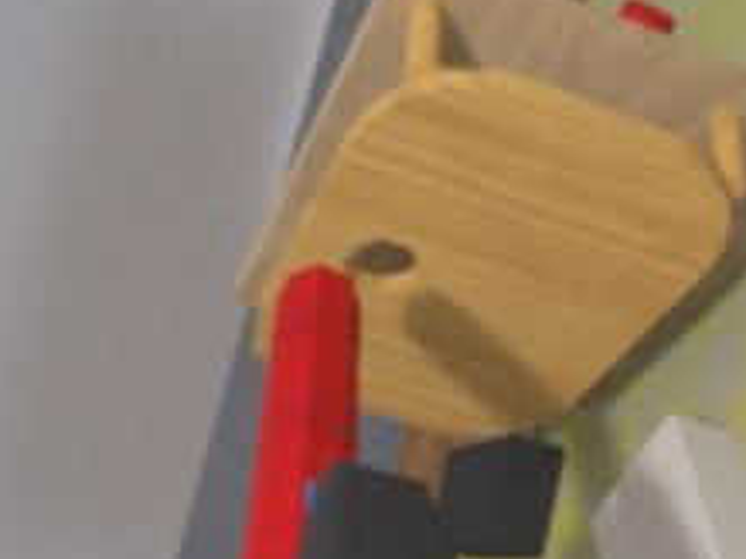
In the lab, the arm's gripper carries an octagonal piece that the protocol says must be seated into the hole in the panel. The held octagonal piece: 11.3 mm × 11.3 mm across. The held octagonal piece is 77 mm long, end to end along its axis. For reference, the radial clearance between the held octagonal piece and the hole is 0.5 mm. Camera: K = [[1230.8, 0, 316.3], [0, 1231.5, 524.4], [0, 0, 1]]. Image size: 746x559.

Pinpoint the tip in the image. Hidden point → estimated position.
(319, 300)

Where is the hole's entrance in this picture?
(381, 266)

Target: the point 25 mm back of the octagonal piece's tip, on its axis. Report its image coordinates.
(311, 398)

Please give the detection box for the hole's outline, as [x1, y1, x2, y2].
[343, 239, 420, 291]

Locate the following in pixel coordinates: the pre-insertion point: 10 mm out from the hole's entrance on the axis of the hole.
(377, 313)

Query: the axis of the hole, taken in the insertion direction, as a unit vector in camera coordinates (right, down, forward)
[0.09, -0.87, 0.48]

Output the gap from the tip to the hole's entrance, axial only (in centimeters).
2.27

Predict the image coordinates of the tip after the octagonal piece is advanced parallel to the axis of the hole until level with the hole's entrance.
(332, 185)

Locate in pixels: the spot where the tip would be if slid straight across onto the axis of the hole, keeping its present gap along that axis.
(372, 377)

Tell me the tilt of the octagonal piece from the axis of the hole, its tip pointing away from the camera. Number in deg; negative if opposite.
20.8

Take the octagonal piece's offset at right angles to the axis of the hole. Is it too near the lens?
Yes

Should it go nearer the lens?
No

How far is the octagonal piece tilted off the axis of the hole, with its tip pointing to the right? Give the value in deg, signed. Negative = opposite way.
-1.7

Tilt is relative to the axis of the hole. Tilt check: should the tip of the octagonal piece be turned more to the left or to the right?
right

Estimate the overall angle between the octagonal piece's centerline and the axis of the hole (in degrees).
20.9
